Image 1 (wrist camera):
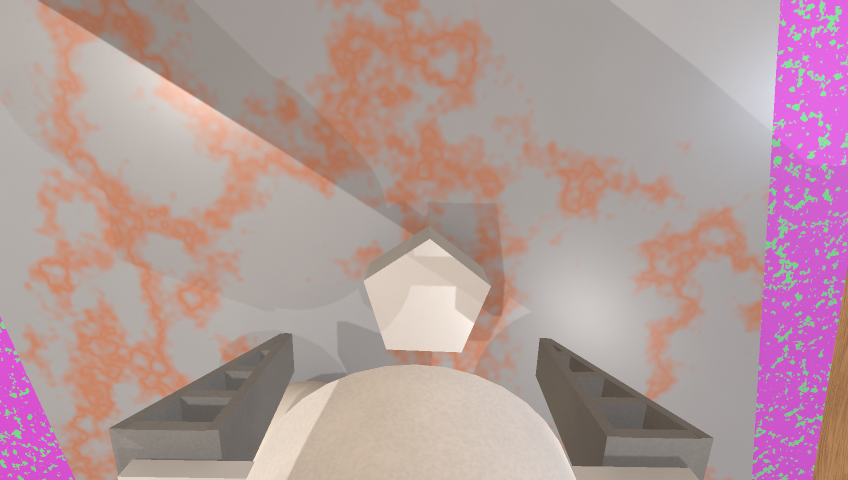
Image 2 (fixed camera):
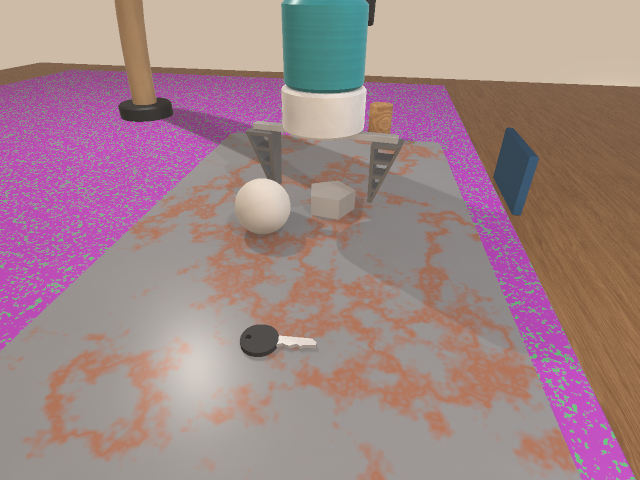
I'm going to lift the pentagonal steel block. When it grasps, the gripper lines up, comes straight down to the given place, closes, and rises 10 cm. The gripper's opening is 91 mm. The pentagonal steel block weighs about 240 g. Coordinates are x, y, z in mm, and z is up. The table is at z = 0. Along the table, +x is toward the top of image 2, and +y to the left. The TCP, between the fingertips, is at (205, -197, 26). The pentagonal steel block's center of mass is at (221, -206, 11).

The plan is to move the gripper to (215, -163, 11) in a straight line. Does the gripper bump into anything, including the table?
Yes.
